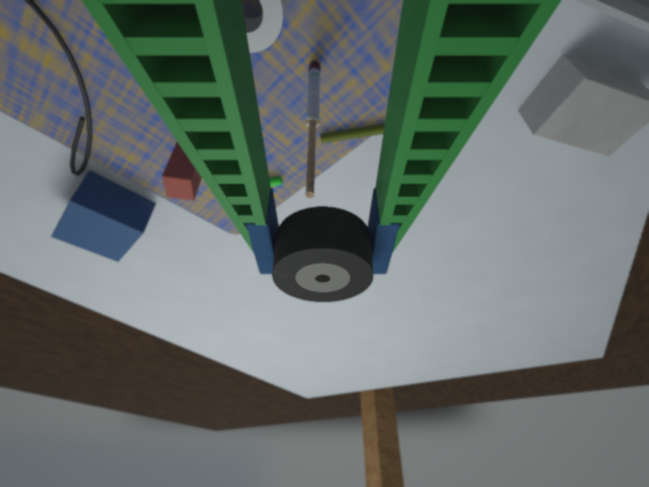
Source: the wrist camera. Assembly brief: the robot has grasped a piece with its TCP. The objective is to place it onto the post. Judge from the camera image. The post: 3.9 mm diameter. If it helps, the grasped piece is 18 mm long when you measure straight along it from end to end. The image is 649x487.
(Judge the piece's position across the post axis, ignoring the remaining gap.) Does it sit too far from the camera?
No.
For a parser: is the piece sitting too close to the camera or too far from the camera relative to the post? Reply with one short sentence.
It is too close to the camera.
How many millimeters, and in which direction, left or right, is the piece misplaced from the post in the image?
6 mm, right
